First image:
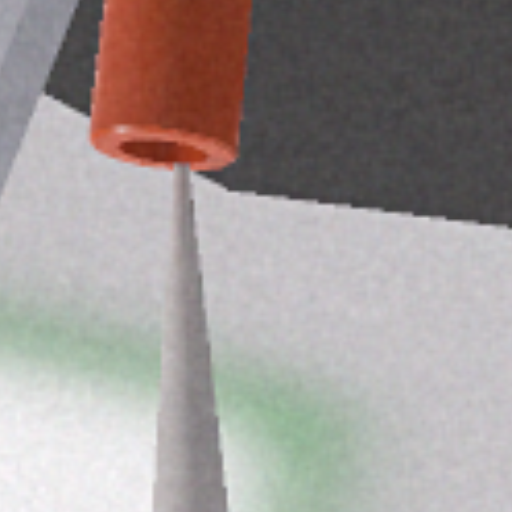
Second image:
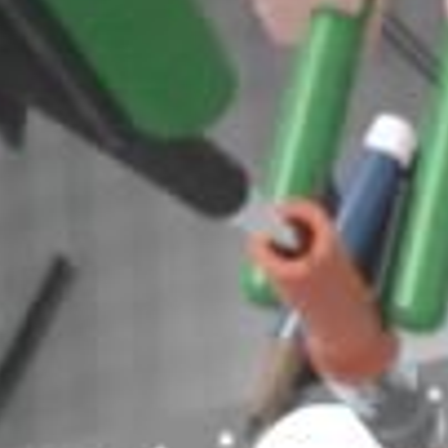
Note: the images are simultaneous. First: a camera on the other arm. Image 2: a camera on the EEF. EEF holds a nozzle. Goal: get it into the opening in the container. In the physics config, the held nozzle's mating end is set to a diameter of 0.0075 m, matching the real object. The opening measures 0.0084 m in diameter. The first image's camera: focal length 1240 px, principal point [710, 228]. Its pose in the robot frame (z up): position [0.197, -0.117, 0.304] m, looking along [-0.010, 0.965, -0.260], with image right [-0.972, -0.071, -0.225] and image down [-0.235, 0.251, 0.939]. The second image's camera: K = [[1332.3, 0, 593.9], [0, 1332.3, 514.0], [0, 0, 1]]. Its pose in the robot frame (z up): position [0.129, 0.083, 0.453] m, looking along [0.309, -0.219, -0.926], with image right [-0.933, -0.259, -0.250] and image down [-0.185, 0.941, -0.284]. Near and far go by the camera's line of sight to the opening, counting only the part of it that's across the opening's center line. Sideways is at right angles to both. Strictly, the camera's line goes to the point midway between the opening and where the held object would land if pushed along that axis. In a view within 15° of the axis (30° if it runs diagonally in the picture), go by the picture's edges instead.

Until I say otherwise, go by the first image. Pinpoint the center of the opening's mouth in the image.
[163, 152]
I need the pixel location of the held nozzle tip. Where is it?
[180, 165]
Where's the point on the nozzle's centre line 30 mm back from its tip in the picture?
[189, 465]
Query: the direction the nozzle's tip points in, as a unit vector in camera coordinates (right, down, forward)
[-0.03, -1.00, 0.01]
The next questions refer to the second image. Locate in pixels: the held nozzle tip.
[295, 243]
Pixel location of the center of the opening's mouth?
[291, 237]
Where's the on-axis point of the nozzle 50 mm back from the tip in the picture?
[186, 164]
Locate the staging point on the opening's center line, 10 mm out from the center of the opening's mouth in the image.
[274, 210]
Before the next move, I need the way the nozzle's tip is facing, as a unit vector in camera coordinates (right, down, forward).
[0.05, -0.01, 1.00]
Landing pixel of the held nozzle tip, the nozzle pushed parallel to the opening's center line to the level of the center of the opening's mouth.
[297, 246]
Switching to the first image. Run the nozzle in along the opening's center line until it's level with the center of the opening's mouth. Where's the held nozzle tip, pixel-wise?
[182, 155]
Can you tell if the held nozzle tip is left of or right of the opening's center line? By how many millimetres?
Right, 1.7 mm
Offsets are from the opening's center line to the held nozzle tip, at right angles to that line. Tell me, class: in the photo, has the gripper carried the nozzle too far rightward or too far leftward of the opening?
It has carried it too far rightward.
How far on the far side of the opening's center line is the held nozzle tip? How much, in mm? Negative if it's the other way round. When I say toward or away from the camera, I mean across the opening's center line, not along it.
0.6
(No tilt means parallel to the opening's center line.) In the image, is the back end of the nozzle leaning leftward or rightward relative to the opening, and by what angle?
Rightward, 7°
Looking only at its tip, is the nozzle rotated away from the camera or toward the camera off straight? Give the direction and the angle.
Toward the camera, 11°
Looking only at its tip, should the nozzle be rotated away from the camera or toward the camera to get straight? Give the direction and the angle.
Away from the camera, 11°
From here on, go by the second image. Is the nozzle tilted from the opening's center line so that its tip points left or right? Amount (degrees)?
Right, 7 degrees
